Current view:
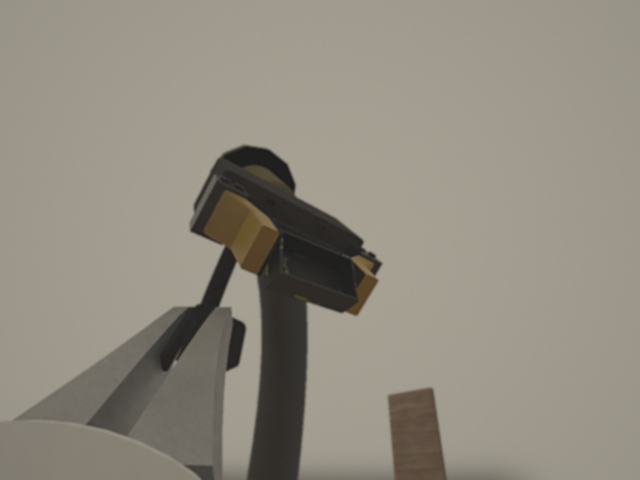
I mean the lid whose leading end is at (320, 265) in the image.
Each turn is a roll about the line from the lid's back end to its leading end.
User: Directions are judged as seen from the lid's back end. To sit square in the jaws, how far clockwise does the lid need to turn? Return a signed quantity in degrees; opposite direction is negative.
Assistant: -5.1
